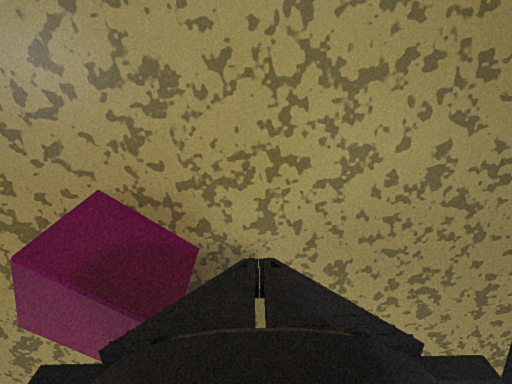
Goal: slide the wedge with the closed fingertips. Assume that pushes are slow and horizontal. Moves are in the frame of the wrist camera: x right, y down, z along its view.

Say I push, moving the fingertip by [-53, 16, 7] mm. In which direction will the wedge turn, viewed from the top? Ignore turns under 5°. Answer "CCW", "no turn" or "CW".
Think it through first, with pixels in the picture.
The push goes from [258, 264] to [124, 300].
In the picture, it goes mostly left.
The center of mass is at [101, 293]. Projected to the push's height, it's at [89, 311].
The push's line passes through the center of mass.
Pushing left, through the center of mass, slides it with almost no turn.
Answer: no turn

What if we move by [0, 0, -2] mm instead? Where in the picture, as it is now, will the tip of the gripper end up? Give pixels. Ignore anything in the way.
[258, 265]
